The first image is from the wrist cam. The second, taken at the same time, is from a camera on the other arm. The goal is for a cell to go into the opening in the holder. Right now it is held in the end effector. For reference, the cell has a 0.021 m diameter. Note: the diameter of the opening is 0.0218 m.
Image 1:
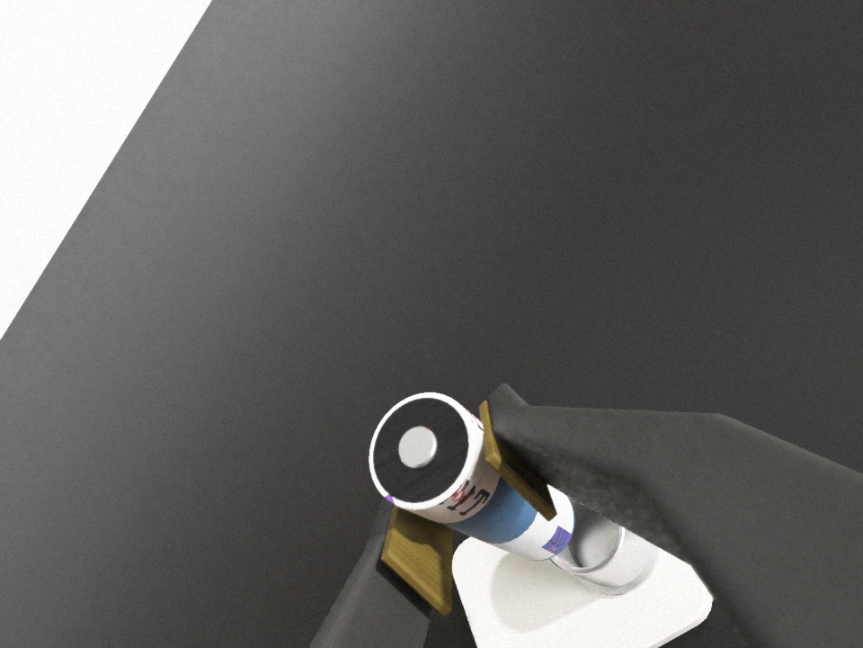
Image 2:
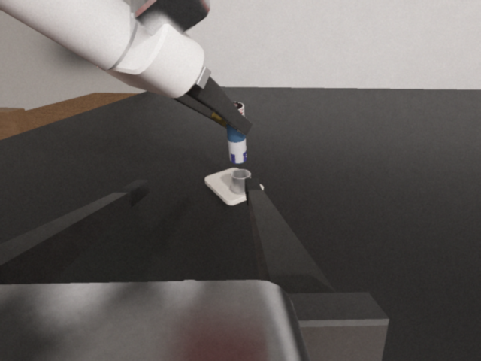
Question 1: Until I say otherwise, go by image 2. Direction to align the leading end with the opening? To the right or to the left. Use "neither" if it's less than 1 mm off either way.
right

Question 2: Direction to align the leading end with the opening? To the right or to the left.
right

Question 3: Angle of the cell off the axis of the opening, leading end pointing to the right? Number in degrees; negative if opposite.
+2

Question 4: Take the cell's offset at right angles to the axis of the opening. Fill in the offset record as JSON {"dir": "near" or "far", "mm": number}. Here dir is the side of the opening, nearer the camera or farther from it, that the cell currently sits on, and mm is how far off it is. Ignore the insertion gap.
{"dir": "far", "mm": 4}

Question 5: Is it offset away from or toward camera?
Away

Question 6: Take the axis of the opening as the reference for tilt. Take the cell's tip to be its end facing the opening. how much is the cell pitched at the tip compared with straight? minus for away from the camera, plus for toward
-11°

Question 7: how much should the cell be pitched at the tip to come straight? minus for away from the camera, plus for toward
+11°
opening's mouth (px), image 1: (579, 526)
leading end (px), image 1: (536, 519)
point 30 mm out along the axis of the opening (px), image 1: (530, 500)
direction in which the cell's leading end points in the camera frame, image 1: [0.43, 0.44, 0.79]
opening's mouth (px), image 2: (240, 173)
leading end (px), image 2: (238, 159)
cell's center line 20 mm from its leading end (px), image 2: (237, 145)
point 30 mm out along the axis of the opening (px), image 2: (240, 152)
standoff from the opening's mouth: 19 mm
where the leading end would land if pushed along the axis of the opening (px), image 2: (238, 172)
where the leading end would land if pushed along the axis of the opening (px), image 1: (567, 534)

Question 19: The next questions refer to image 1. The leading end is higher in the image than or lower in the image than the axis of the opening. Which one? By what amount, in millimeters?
4 mm lower
